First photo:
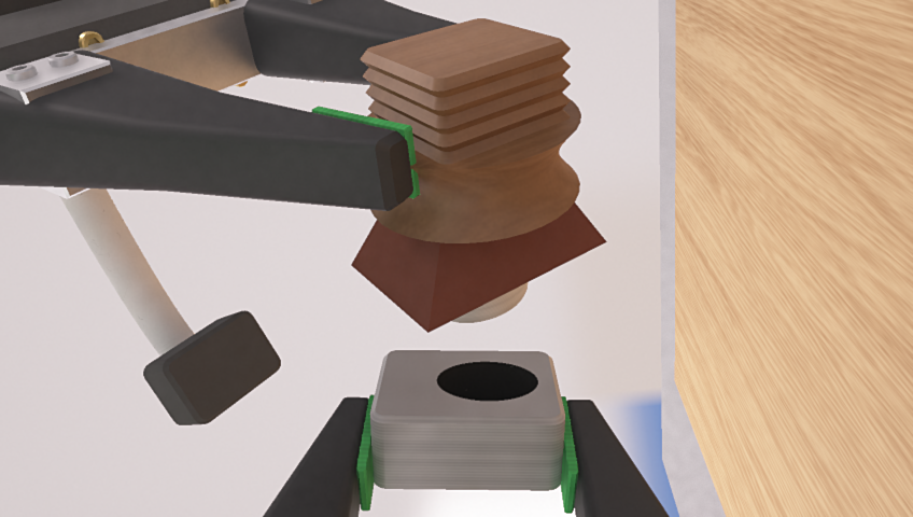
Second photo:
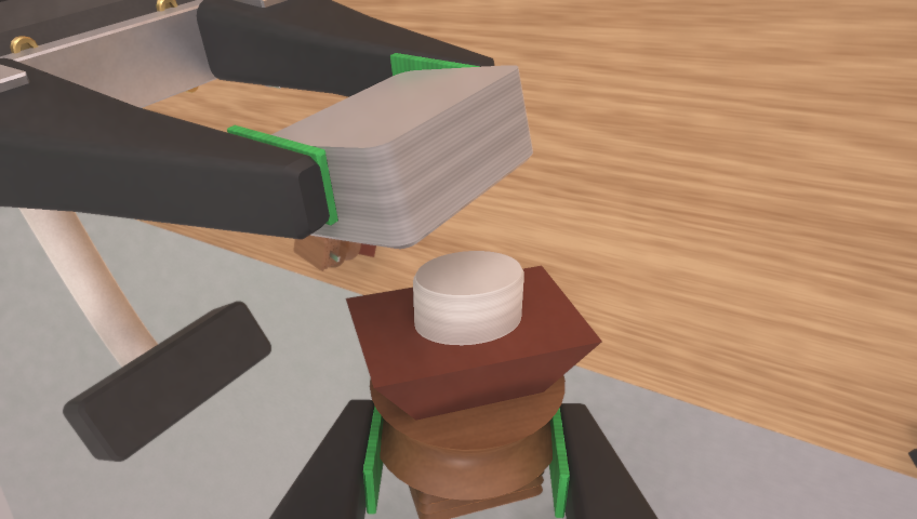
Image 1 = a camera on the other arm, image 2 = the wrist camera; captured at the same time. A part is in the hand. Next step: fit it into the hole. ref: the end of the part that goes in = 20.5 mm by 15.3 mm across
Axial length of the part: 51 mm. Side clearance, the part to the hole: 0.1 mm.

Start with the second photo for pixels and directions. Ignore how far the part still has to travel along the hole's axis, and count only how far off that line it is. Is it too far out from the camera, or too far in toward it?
Too far in toward the camera, 4 mm.
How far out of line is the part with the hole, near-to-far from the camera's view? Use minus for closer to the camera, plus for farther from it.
-4 mm
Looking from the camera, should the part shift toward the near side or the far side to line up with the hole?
Far side
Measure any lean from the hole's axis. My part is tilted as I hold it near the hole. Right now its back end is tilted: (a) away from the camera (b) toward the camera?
a
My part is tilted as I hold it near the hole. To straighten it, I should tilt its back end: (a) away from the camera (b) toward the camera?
b
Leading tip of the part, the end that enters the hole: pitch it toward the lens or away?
Away
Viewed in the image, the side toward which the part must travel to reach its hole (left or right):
Left
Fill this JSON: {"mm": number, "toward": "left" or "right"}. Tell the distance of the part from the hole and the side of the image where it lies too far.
{"mm": 3, "toward": "right"}
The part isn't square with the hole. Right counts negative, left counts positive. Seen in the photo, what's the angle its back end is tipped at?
12°
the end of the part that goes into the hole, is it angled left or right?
right
